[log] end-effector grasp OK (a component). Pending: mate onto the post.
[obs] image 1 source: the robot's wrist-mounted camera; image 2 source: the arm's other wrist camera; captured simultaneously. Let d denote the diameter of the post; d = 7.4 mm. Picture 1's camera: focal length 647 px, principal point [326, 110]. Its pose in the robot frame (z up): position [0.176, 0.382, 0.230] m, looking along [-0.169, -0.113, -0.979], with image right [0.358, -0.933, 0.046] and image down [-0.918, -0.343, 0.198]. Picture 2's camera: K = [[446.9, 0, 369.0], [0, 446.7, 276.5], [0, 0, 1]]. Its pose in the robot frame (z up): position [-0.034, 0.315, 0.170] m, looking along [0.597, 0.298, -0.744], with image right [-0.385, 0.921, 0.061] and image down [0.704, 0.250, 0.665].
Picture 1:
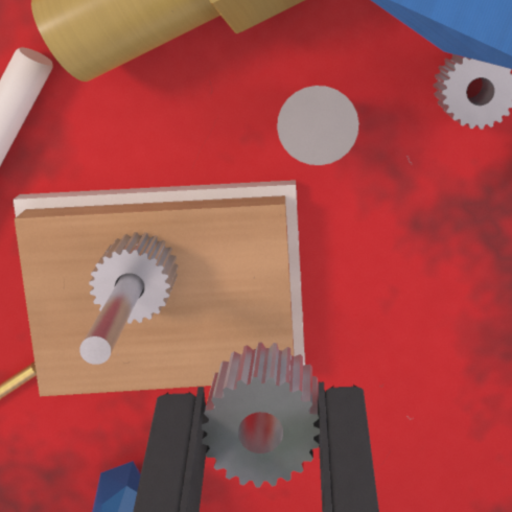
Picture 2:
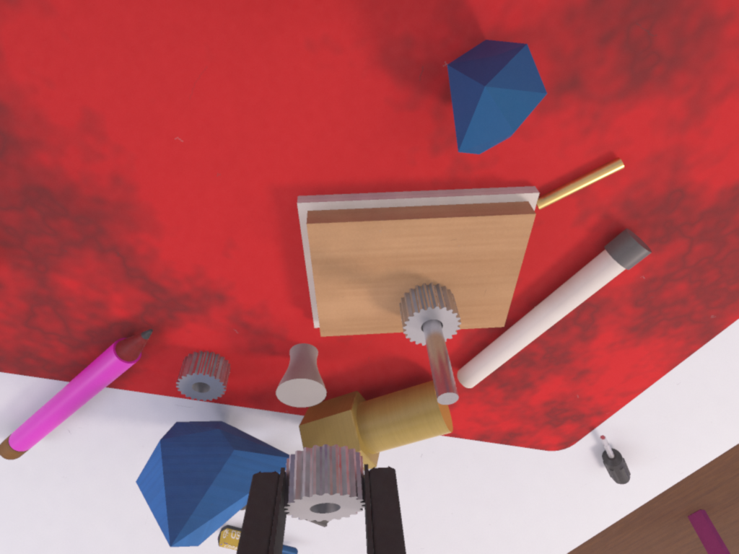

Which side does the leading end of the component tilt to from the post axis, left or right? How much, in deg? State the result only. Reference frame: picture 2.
1 deg left

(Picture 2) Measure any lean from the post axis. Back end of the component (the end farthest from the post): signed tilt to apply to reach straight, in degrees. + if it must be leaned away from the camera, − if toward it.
-4°

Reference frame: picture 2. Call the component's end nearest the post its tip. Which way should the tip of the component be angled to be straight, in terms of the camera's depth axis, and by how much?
Away from the camera, 4°

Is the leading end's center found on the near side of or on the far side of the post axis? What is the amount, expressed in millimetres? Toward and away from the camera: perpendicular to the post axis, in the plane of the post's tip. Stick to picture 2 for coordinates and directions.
4 mm to the near side

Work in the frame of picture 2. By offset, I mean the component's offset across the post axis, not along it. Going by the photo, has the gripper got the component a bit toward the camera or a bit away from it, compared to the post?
A bit toward the camera, 4 mm.

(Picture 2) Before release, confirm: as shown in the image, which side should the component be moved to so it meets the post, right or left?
Right

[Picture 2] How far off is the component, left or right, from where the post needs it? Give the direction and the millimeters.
42 mm left

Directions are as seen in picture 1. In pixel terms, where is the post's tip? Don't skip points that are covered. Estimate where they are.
[95, 350]

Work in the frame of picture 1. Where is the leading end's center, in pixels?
[265, 393]

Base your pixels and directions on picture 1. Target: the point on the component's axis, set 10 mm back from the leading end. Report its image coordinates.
[261, 421]

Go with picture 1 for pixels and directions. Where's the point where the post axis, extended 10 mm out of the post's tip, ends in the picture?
[82, 375]

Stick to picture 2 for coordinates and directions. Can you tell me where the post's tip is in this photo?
[447, 398]

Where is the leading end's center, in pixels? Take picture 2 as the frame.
[324, 461]

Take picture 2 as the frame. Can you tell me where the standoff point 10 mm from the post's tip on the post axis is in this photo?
[453, 425]

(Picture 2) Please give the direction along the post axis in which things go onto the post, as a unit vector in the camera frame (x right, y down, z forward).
[-0.06, -0.66, 0.74]

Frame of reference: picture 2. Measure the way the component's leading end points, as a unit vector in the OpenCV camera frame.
[-0.08, -0.71, 0.70]

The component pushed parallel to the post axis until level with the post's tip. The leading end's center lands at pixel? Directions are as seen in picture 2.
[325, 404]

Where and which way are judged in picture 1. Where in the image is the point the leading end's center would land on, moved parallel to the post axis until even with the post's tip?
[268, 342]

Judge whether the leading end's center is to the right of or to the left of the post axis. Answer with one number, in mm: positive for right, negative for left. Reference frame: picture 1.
39

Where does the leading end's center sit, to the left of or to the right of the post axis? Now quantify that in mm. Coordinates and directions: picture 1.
39 mm right

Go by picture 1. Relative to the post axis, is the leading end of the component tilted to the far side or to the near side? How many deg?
3 deg to the far side
